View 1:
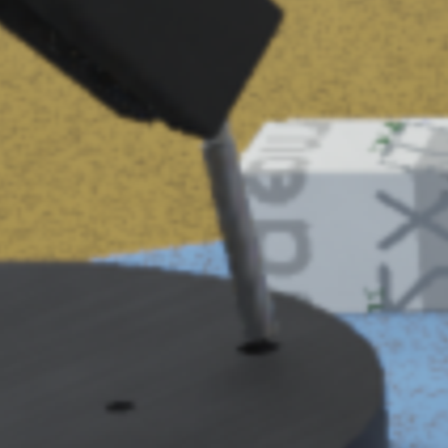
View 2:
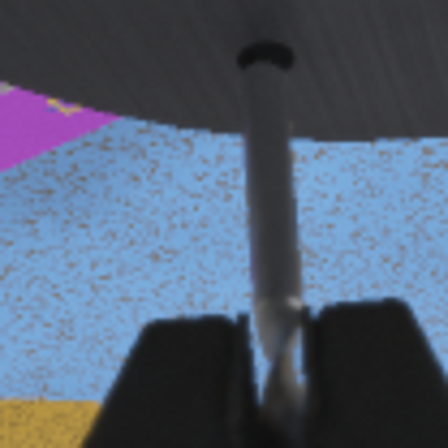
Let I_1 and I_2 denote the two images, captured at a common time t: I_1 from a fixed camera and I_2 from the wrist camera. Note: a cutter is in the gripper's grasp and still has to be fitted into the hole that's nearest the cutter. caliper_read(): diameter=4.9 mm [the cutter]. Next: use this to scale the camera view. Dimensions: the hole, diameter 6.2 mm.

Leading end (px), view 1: (261,335)
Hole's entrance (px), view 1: (258,347)
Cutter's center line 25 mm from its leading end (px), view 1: (224,173)
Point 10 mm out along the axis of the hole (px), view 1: (253,279)
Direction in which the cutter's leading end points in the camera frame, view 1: [0.22, 0.94, 0.25]
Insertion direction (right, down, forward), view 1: [0.08, 0.98, 0.16]
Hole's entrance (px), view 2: (266,59)
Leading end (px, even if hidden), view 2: (262,76)
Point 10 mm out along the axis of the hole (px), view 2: (272,141)
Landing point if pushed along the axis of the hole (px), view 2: (261,61)
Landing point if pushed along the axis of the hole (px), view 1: (262,348)
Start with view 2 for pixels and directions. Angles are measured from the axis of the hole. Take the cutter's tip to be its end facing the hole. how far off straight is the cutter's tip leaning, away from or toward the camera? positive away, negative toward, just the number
+10°
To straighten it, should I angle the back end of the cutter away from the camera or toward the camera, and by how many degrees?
Away from the camera, 10 degrees
